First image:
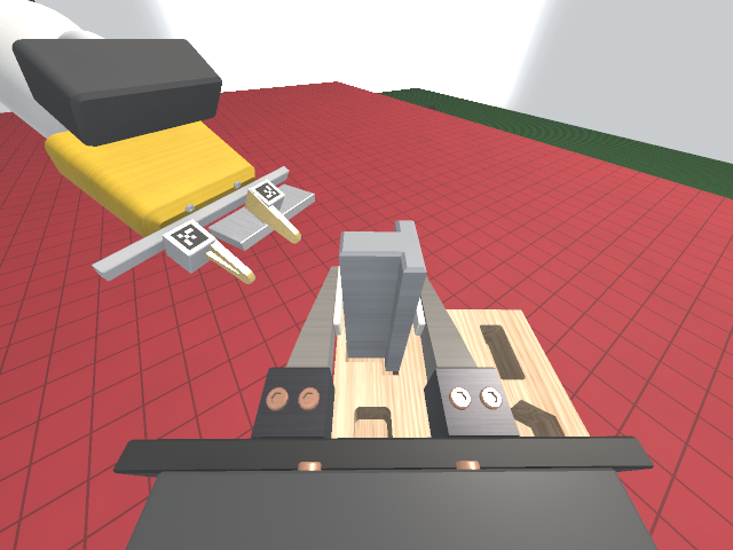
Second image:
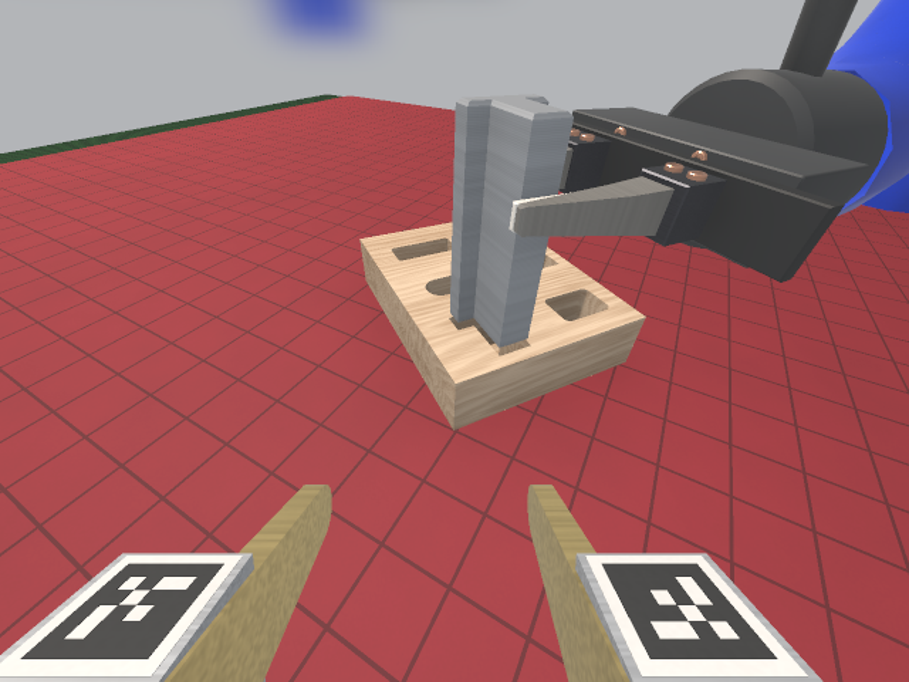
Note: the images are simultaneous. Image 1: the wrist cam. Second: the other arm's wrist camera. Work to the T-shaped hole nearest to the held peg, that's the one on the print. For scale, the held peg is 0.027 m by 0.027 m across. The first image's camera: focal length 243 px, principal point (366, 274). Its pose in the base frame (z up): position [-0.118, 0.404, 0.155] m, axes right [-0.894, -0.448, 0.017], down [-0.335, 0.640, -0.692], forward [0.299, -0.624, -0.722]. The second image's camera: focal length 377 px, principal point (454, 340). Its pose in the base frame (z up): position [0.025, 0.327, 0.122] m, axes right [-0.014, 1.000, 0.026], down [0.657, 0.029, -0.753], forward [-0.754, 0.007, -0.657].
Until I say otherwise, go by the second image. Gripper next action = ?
Shift the held peg 1 mm right. Then slide it straight in.
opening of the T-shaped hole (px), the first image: (371, 349)
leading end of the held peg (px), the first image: (372, 348)
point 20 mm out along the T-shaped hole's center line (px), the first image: (372, 331)
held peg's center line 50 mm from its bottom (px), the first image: (376, 290)
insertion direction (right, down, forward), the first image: [-0.02, 0.69, 0.72]
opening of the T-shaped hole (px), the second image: (496, 328)
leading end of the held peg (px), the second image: (494, 325)
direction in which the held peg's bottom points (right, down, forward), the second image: [-0.03, 0.75, 0.66]
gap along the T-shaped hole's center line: 2 mm
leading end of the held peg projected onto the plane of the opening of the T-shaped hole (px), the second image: (494, 328)
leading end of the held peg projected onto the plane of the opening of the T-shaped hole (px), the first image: (372, 349)
